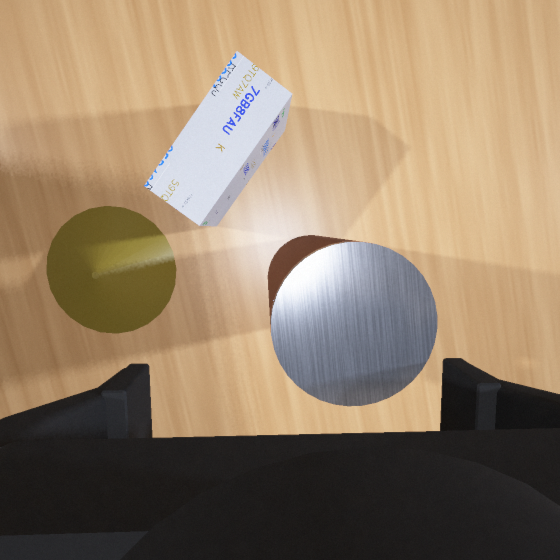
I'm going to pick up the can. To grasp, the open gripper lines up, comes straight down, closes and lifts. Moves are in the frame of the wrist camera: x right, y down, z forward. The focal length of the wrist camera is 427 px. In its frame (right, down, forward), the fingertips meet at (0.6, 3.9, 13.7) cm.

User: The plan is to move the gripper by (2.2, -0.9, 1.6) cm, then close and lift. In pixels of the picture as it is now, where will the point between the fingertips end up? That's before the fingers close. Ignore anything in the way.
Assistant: (358, 361)

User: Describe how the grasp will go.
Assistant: It's held firmly, and lifts cleanly.

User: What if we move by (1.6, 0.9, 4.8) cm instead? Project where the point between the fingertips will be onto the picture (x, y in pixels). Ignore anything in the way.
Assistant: (329, 389)

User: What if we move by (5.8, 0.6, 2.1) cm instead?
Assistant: (450, 400)

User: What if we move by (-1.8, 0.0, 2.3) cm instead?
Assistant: (247, 383)

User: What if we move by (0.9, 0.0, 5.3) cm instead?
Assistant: (313, 367)
